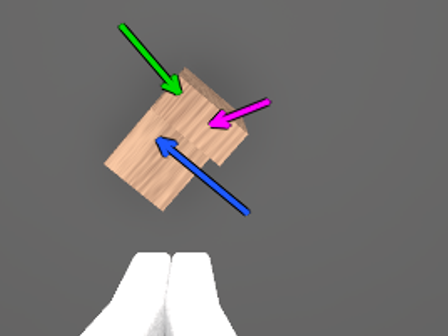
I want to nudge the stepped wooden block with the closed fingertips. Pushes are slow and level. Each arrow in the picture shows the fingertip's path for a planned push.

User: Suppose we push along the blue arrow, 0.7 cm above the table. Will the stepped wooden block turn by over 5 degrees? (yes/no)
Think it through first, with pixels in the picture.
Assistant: The push goes from [246, 212] to [159, 140].
In the picture, it goes mostly left.
The center of mass is at [184, 129]. Projected to the push's height, it's at [185, 125].
The push's line passes below the center of mass.
Pushing left, below the center of mass, turns it clockwise.
Answer: yes
